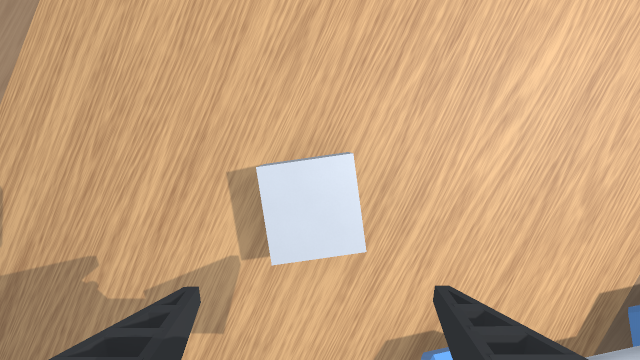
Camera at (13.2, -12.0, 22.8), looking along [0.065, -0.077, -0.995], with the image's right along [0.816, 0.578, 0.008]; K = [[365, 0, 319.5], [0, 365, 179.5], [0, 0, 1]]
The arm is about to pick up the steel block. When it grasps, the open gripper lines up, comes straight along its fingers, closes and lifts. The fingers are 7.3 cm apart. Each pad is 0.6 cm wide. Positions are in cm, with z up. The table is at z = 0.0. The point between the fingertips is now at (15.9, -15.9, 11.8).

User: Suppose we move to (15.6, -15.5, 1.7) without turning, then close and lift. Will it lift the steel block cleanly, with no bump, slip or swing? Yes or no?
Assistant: Yes

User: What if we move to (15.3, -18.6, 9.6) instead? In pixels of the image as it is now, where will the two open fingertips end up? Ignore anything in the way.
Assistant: (163, 317) and (357, 316)
